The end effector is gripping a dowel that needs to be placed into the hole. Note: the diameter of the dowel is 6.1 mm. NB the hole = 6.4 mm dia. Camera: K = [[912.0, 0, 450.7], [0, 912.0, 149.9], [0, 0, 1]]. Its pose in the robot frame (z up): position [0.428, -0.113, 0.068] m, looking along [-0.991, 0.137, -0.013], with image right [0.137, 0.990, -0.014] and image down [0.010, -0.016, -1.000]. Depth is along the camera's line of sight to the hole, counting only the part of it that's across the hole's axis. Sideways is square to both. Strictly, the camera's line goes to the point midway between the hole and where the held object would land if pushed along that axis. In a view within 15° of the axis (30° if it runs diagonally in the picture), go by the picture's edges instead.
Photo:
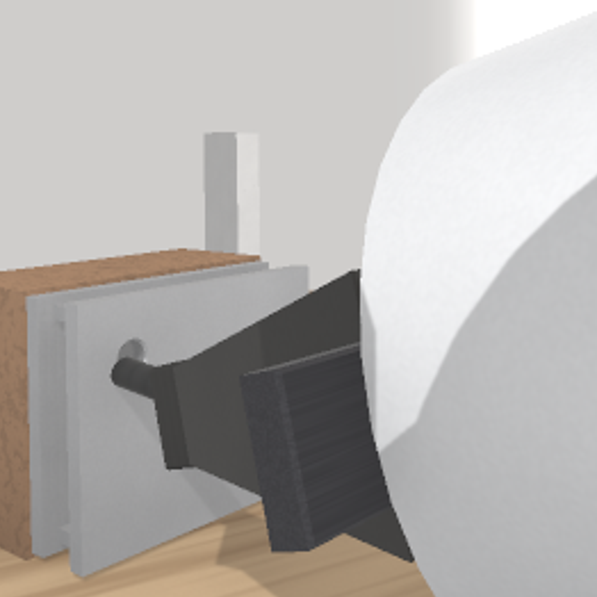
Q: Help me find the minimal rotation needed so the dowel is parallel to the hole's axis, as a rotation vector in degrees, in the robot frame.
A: [3, -3, 0]

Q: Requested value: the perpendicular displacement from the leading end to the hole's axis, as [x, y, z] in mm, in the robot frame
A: [-1.9, 1.9, 2.4]

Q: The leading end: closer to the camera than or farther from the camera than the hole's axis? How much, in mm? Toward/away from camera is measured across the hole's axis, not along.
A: closer, 2 mm

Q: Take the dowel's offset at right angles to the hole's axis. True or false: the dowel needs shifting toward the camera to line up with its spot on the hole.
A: False

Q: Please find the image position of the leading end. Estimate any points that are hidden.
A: [122, 371]

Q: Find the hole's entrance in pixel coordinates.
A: [132, 356]

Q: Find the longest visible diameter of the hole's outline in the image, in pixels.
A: 32 px

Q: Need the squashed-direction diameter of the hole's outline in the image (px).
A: 25 px

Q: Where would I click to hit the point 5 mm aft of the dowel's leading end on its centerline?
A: [137, 376]

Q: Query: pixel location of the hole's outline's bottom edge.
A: [128, 372]

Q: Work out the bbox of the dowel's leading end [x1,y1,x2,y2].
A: [112, 359, 132, 383]

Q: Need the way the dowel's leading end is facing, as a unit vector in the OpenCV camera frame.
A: [-0.80, -0.07, 0.60]

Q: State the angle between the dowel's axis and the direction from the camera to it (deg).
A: 37°

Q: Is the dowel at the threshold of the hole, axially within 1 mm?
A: yes

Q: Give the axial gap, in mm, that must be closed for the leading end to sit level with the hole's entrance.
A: 0 mm
